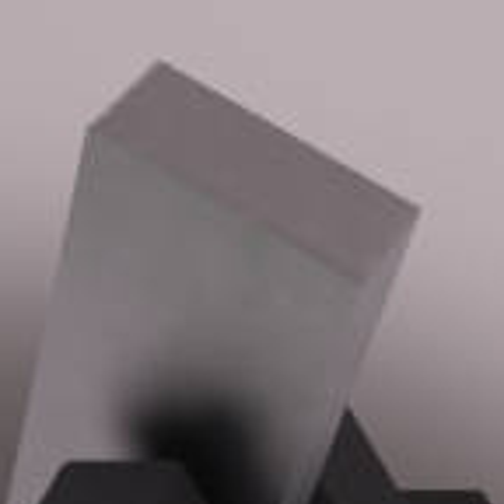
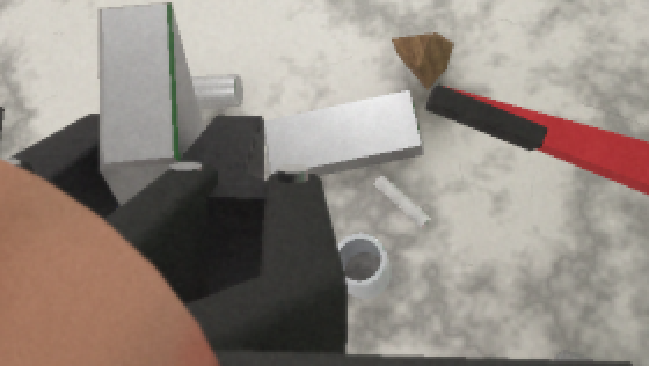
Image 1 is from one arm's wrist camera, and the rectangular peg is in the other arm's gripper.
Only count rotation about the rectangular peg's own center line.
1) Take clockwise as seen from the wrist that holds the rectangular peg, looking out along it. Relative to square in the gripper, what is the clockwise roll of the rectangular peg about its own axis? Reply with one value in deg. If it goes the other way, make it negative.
-8
